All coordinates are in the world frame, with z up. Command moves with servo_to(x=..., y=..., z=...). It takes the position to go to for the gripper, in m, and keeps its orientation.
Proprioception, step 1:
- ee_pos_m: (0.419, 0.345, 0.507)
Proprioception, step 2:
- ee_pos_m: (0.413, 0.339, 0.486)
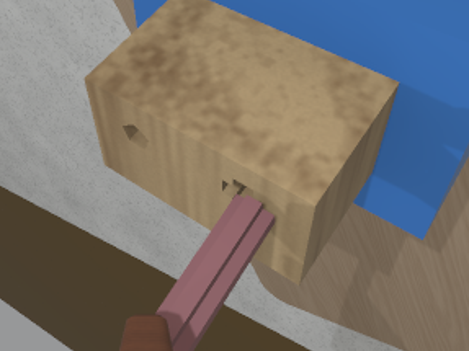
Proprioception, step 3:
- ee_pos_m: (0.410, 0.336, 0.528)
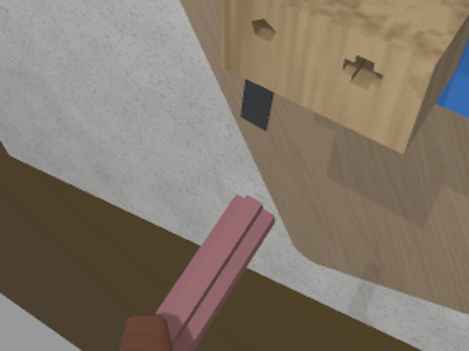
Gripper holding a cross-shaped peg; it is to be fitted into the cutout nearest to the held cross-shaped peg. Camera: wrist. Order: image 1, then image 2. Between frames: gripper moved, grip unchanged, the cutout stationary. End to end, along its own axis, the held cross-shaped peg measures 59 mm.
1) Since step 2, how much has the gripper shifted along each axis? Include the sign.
(-0.003, -0.003, 0.042)
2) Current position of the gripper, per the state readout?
(0.410, 0.336, 0.528)
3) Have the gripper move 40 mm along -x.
servo_to(x=0.370, y=0.336, z=0.528)
